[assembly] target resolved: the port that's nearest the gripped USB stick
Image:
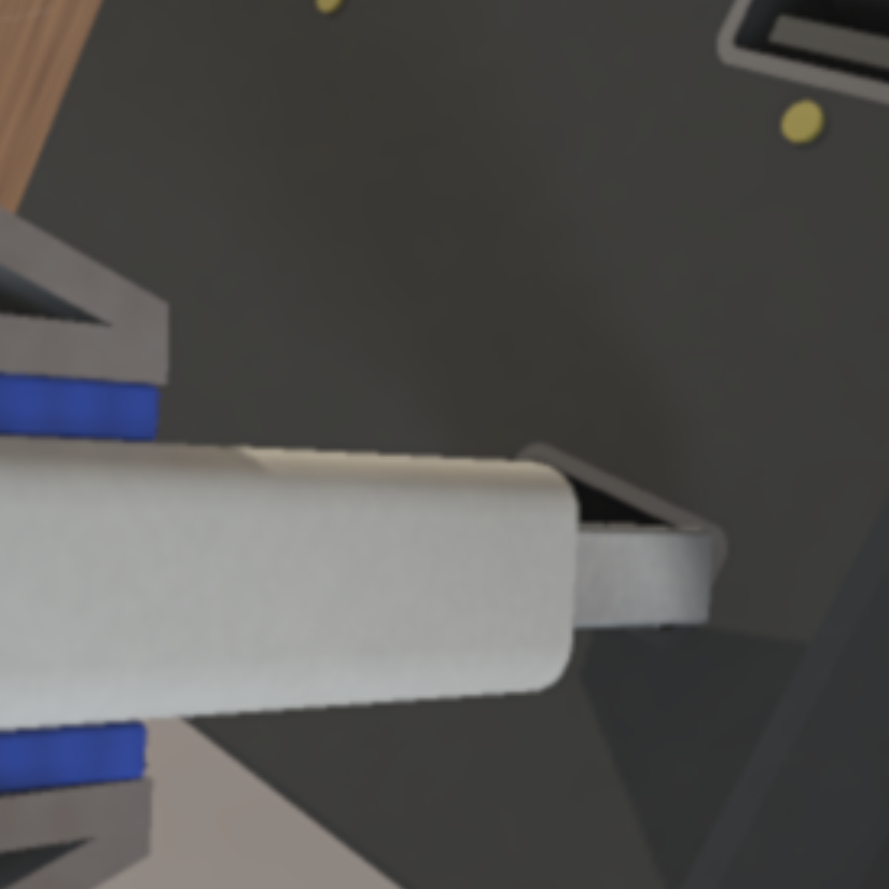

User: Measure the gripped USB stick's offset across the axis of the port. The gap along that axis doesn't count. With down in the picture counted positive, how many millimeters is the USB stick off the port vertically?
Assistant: 1.2 mm
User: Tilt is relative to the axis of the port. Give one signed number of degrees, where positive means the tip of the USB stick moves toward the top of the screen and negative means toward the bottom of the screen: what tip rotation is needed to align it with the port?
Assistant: -11
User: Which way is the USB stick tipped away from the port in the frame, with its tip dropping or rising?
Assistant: rising
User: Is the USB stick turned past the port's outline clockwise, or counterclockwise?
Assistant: counterclockwise
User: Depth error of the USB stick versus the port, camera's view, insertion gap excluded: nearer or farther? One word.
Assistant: nearer
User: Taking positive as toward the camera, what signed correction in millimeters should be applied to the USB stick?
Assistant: -3.6 mm
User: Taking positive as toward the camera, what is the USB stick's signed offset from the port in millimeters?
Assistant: +3.6 mm
